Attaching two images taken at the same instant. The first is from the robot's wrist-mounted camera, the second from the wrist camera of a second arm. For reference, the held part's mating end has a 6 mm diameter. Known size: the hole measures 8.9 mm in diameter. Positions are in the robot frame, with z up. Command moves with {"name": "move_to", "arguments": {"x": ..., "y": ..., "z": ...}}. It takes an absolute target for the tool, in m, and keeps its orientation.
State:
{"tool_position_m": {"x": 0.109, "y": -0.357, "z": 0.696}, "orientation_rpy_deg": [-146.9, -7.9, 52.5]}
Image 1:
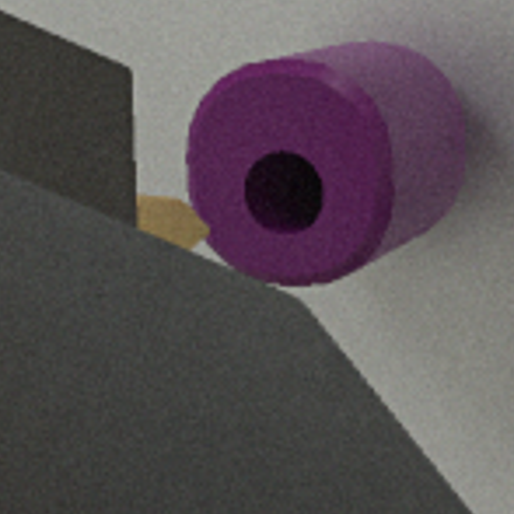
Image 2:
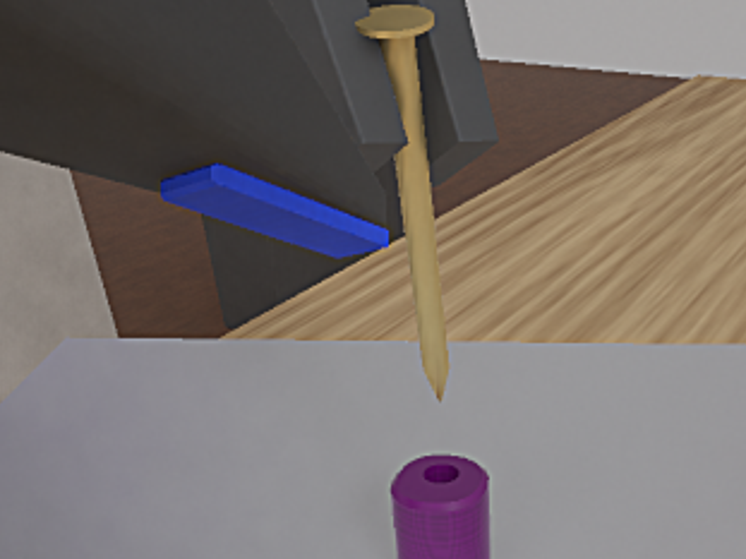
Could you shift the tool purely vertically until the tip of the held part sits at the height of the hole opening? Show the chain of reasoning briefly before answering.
Now at {"x": 0.109, "y": -0.357, "z": 0.696}
Move by {"x": 0.000, "y": 0.000, "z": -0.019}
x: 0.109 + 0.000 = 0.109
y: -0.357 + 0.000 = -0.357
z: 0.696 - 0.019 = 0.677
Final answer: {"name": "move_to", "arguments": {"x": 0.109, "y": -0.357, "z": 0.677}}

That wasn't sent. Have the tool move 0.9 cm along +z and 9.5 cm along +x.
{"name": "move_to", "arguments": {"x": 0.204, "y": -0.357, "z": 0.705}}
